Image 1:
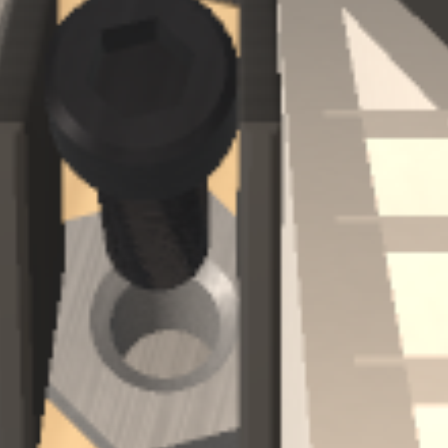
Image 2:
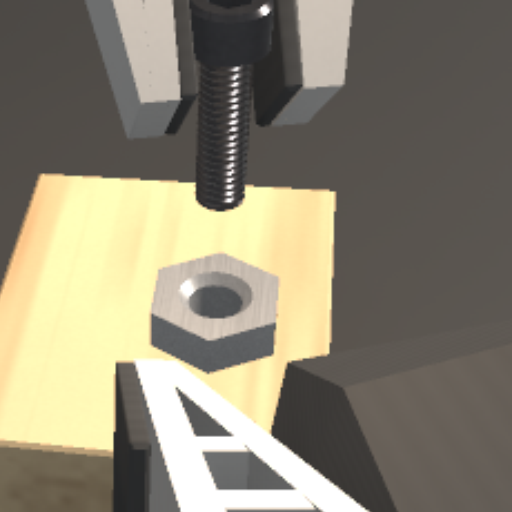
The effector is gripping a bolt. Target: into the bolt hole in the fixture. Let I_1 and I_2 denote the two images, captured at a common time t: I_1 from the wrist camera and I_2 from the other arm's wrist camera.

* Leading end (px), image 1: [158, 242]
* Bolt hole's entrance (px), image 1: [164, 318]
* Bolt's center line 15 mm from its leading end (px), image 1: [148, 148]
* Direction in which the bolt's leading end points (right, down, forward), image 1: [0.01, 0.43, 0.90]
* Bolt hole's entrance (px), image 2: [215, 294]
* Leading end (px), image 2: [219, 198]
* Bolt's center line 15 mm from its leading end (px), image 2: [225, 86]
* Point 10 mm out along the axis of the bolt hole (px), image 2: [218, 231]
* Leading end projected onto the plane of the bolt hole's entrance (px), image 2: [215, 294]
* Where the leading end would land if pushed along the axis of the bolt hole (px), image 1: [164, 319]
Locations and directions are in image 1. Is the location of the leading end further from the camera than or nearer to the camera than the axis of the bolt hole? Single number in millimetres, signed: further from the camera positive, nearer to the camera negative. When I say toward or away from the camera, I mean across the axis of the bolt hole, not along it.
0
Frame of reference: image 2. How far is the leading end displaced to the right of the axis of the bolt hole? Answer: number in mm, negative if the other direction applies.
0
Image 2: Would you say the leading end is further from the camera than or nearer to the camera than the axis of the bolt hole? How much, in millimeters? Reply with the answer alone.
0 mm
